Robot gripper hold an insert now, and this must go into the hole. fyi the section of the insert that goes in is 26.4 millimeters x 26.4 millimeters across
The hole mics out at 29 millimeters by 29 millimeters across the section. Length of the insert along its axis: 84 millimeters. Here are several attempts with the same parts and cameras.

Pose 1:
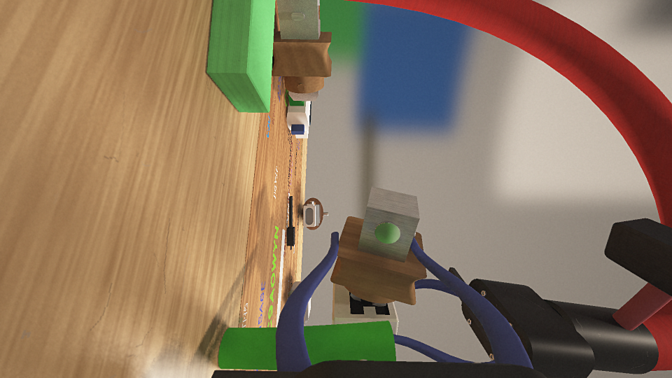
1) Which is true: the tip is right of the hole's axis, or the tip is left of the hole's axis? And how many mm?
left, 0.4 mm

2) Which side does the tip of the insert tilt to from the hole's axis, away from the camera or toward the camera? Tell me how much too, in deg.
away, 6°

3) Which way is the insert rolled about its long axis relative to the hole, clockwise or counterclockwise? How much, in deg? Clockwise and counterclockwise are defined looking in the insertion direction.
clockwise, 12°

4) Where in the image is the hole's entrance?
[368, 299]

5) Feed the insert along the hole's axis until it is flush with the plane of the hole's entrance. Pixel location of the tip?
[367, 297]

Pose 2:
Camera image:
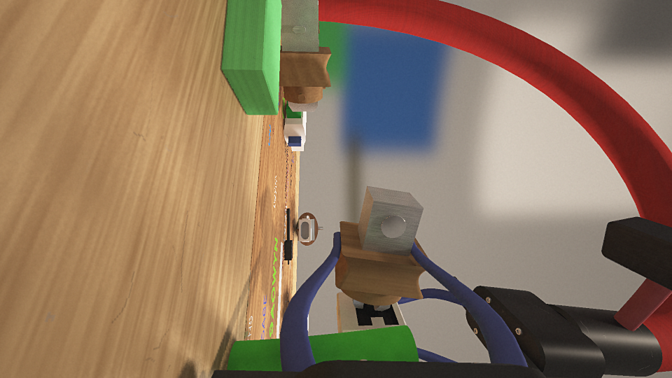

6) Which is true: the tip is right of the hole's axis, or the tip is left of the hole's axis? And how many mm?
left, 6.4 mm

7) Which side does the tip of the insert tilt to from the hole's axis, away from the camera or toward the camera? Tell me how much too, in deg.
away, 1°

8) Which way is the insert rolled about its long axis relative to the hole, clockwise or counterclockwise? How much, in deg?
clockwise, 1°

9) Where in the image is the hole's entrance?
[374, 310]

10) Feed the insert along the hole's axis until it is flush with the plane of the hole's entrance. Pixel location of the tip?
[366, 308]
